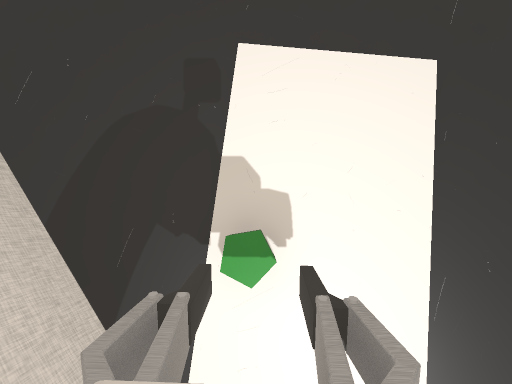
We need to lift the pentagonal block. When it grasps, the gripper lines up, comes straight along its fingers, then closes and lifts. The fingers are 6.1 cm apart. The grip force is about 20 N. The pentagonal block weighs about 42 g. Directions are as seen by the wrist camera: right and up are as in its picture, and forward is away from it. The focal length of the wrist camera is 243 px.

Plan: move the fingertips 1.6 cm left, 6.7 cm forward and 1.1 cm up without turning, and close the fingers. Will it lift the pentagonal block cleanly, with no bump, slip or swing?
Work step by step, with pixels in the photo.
Open fingertips: (207, 243) and (270, 244)
Their height above the table: -0.6 cm
Way in: a finger hits the pentagonal block at (271, 267).
Answer: No
